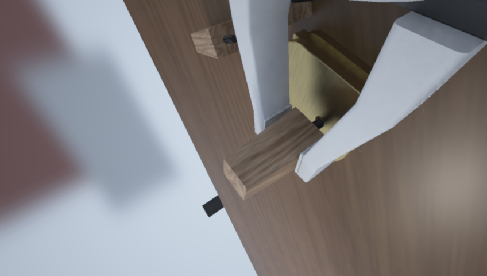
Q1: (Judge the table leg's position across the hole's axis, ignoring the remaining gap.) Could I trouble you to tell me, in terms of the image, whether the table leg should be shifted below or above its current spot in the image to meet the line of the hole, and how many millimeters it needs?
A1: Above, 1.1 mm

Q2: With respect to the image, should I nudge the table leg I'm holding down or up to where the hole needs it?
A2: up
